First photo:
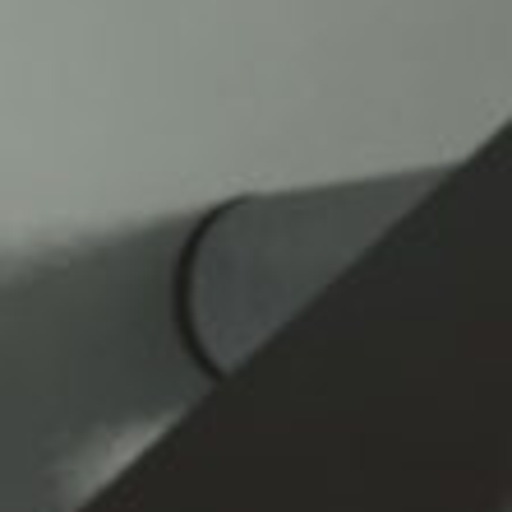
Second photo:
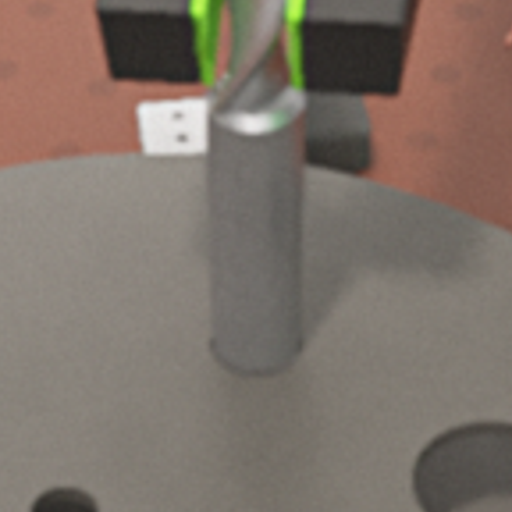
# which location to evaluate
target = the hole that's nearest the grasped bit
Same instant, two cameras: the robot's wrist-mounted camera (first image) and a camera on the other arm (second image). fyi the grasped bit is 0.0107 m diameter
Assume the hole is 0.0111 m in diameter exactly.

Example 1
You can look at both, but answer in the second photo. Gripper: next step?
It's lined up and straight, so guide it straight in.
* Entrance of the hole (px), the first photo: (254, 292)
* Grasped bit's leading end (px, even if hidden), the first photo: (257, 291)
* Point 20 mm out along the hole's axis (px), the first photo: (511, 254)
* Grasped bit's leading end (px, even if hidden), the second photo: (256, 343)
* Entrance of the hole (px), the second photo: (256, 344)
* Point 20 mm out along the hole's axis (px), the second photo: (255, 220)
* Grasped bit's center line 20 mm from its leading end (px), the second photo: (255, 219)
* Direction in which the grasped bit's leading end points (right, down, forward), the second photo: [0.10, 0.75, 0.65]
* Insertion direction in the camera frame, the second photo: [0.10, 0.75, 0.65]
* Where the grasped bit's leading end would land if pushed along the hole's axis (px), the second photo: (256, 344)
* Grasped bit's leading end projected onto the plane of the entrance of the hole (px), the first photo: (255, 291)
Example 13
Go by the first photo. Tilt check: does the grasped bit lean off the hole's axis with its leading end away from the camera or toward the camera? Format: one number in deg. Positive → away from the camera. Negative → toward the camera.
0
